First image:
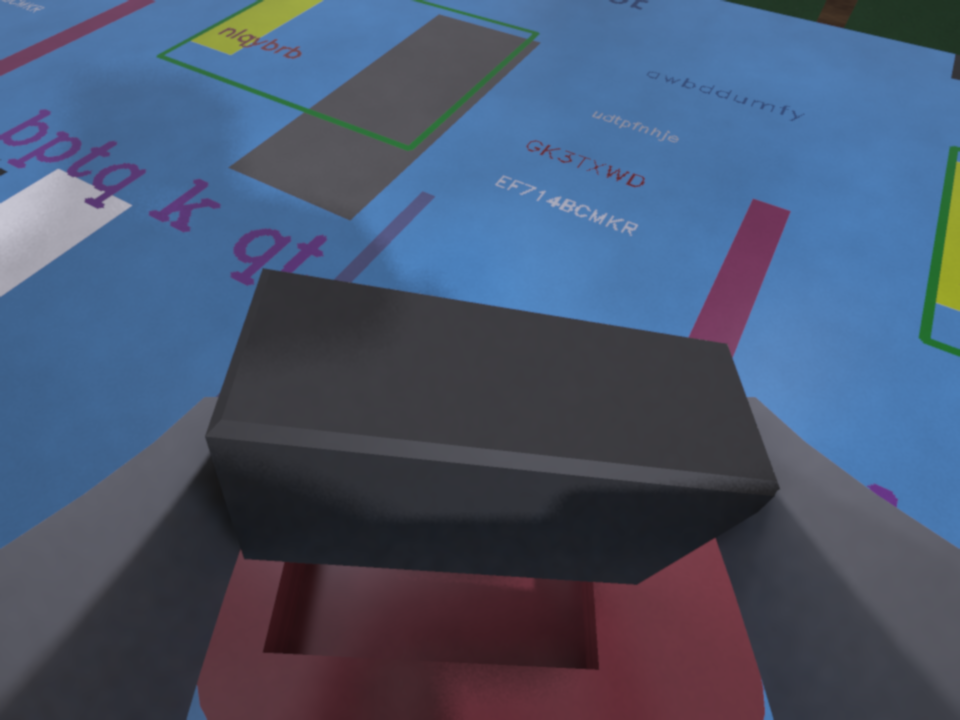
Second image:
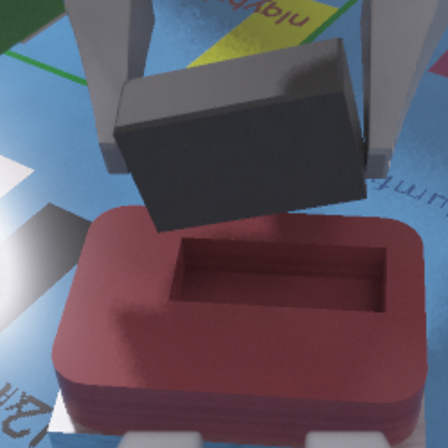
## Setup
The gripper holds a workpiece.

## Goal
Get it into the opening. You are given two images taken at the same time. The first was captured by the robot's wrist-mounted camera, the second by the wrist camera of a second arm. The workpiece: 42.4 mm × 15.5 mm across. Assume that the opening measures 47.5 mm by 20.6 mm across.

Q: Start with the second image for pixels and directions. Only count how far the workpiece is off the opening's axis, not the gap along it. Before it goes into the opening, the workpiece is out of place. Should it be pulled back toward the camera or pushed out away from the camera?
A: Pushed out
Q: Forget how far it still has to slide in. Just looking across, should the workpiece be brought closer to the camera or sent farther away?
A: farther away
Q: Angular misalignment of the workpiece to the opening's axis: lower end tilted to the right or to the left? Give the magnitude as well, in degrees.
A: 14 degrees right
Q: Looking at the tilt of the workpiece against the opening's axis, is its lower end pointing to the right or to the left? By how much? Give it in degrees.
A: 14 degrees right
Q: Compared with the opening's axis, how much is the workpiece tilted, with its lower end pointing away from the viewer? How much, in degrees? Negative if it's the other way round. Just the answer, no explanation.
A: 2
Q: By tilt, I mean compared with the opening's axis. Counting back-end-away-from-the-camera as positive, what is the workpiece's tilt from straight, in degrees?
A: -2 degrees
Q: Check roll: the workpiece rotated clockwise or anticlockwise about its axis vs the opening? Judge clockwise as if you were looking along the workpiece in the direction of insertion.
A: anticlockwise
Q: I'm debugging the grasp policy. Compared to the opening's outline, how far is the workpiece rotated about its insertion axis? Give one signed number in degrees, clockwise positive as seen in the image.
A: -3°
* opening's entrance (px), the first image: [436, 584]
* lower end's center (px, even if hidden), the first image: [454, 506]
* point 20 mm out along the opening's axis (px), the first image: [425, 545]
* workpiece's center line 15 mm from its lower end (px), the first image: [485, 445]
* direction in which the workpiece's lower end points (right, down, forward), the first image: [-0.23, 0.59, 0.77]
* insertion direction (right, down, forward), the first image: [0.00, 0.57, 0.82]
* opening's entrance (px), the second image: [279, 273]
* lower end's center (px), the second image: [262, 192]
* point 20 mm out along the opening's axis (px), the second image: [280, 203]
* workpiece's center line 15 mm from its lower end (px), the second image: [243, 133]
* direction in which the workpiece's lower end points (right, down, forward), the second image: [0.25, 0.60, 0.76]
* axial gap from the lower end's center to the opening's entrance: 25.2 mm
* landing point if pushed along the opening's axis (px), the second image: [263, 282]
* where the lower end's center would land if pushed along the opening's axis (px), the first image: [460, 563]
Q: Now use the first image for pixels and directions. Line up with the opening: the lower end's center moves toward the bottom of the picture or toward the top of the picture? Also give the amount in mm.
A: 3.0 mm down
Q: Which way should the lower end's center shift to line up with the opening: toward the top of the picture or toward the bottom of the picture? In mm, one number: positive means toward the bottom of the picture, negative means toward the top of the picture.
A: 3.0
